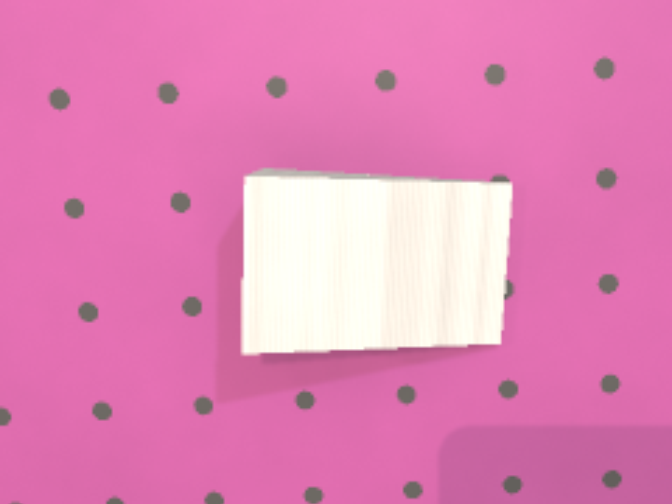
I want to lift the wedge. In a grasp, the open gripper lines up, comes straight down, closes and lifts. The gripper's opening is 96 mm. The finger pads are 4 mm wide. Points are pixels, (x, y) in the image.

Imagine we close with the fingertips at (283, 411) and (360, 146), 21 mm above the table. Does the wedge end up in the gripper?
Yes
